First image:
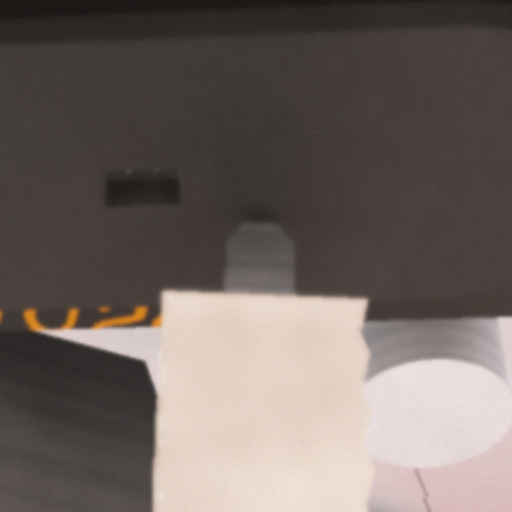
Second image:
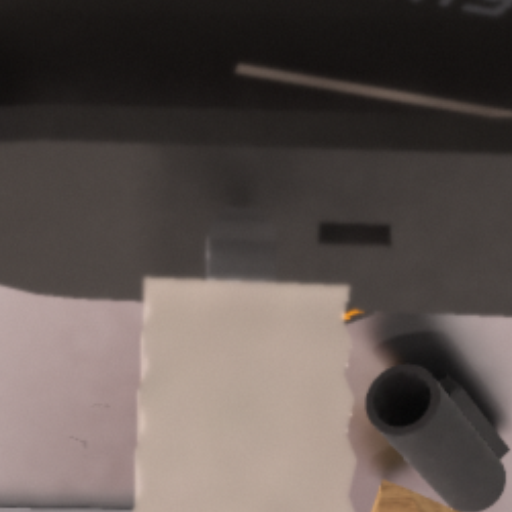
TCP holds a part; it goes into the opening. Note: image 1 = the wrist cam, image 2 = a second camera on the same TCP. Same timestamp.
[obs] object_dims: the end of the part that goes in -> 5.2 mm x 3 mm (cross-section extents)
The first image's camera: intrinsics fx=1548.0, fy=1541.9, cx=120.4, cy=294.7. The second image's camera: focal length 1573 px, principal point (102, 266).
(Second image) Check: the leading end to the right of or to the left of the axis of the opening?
left
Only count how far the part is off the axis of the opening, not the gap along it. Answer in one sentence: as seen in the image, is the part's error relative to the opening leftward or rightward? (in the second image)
Its error is leftward.
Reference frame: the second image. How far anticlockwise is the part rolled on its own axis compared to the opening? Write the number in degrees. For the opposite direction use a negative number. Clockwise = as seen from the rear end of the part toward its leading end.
-4
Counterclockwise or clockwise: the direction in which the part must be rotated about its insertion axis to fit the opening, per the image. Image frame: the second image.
counterclockwise
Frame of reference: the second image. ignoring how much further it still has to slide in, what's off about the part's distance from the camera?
it's too close
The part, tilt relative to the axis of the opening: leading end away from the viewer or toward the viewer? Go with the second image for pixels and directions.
away
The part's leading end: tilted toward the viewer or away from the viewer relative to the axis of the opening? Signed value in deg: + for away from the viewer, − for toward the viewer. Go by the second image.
+9
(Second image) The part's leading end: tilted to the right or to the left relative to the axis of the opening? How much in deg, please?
left, 2 degrees
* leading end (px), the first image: (259, 228)
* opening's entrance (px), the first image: (141, 189)
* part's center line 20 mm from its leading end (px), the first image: (257, 444)
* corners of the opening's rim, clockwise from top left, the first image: (102, 173), (178, 170), (180, 205), (105, 208)
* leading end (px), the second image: (241, 213)
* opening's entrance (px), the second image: (355, 234)
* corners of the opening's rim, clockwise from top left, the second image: (319, 222), (394, 225), (390, 246), (318, 244)
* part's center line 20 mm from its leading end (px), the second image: (239, 432)
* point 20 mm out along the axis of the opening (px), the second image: (351, 466)
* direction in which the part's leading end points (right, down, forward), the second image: [0.06, -0.81, 0.58]
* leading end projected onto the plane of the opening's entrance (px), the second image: (241, 206)
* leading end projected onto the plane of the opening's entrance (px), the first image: (259, 223)
